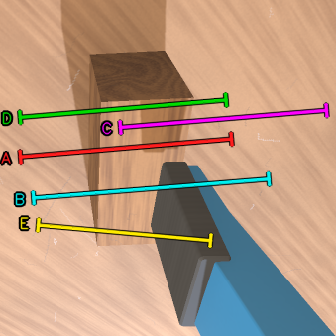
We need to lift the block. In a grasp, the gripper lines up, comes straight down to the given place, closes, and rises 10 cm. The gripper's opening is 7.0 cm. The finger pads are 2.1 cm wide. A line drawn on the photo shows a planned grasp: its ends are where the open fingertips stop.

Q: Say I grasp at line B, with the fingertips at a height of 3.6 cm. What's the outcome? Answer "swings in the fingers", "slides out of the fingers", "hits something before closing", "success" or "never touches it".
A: never touches it
